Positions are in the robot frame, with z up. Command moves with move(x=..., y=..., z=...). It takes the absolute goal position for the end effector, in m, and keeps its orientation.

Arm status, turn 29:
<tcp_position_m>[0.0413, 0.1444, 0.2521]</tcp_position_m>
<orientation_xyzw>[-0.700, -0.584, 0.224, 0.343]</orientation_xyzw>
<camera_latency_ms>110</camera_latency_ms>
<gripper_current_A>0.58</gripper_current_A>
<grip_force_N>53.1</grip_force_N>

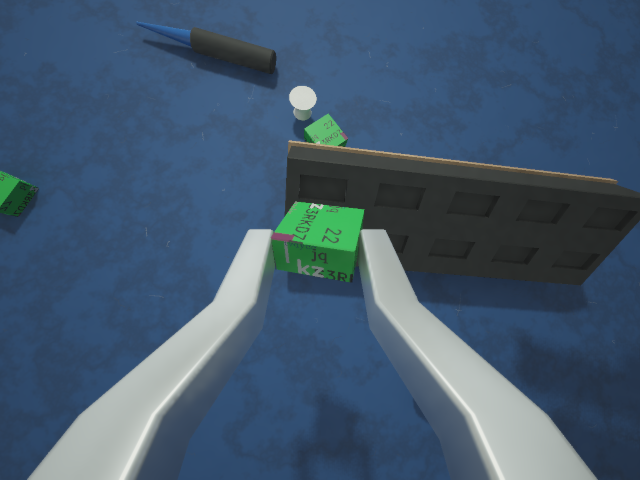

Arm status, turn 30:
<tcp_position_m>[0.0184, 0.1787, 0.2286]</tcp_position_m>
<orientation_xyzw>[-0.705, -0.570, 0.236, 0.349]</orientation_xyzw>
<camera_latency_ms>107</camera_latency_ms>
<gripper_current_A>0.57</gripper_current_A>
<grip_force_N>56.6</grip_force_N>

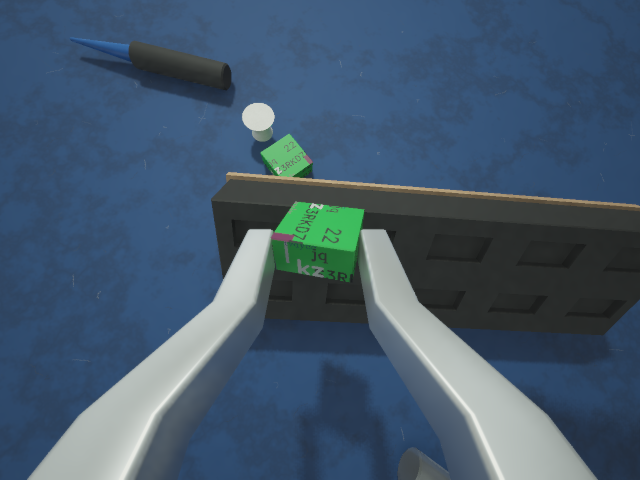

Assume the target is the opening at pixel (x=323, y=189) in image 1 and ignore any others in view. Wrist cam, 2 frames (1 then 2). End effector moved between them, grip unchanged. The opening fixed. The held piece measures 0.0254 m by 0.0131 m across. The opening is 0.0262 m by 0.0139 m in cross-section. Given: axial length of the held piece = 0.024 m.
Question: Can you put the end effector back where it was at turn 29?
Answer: move(x=0.0413, y=0.1444, z=0.2521)

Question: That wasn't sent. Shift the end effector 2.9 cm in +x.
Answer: move(x=0.0474, y=0.1787, z=0.2286)
